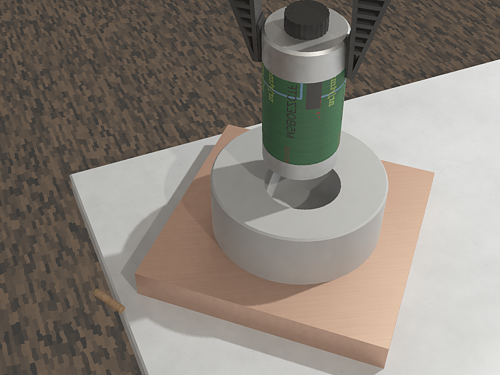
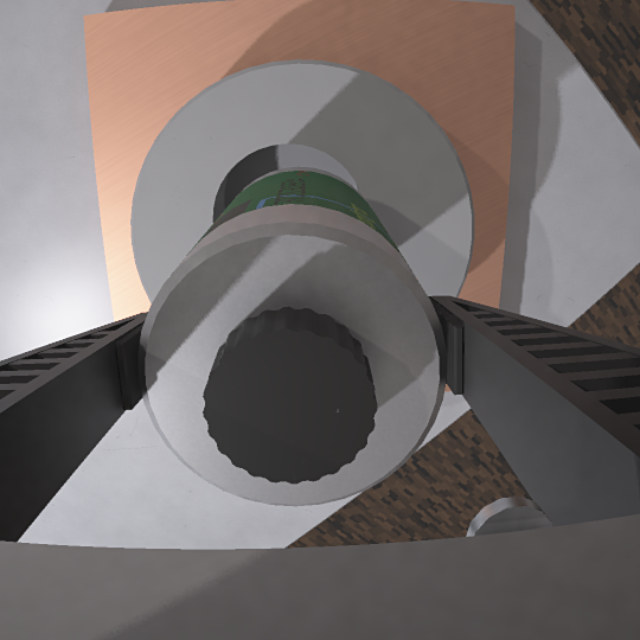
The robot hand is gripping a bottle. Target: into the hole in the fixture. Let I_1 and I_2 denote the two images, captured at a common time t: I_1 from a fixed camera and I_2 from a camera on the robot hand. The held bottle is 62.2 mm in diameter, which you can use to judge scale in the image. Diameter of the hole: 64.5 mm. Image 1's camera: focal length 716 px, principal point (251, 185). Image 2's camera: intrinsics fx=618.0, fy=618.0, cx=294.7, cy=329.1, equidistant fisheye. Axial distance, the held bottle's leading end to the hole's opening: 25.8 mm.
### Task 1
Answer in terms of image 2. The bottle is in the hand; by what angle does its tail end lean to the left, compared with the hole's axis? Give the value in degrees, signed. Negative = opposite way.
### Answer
0
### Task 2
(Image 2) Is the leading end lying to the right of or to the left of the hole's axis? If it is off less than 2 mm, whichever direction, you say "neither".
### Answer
right
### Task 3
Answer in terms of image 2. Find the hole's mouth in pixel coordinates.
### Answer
(288, 219)
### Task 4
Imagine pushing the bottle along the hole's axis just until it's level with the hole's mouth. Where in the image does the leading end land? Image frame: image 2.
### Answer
(300, 229)
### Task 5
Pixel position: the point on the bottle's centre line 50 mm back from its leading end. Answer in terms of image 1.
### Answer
(302, 108)
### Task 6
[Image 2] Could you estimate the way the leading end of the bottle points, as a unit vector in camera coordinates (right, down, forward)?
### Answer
[0.02, -0.34, 0.94]
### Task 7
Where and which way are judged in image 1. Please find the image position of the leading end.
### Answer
(300, 154)
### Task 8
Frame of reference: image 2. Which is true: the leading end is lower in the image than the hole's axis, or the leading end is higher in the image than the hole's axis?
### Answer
lower
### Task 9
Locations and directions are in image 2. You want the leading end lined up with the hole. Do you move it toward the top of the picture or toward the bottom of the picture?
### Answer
up
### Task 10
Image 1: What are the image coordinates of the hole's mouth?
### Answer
(302, 182)
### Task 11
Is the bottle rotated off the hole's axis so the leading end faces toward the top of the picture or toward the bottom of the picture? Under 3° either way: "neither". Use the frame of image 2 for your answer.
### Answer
down
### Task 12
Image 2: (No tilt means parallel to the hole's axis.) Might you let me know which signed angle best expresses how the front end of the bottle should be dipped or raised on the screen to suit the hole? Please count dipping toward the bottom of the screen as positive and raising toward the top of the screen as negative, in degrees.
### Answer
-4°
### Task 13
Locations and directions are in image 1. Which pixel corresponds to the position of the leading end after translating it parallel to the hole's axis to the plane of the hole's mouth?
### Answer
(298, 177)
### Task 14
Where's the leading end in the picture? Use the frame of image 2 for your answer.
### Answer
(300, 246)
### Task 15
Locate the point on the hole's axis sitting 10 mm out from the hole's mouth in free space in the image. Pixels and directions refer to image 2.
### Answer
(287, 225)
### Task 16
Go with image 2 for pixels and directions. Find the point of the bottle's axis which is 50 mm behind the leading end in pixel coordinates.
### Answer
(297, 281)
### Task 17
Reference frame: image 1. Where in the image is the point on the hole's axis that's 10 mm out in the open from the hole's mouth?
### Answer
(303, 173)
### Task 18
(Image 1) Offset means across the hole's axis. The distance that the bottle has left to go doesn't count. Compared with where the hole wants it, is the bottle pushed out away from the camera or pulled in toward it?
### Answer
Pushed out
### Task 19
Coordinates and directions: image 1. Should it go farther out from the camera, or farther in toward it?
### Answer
Farther in toward the camera, 5.8 mm.
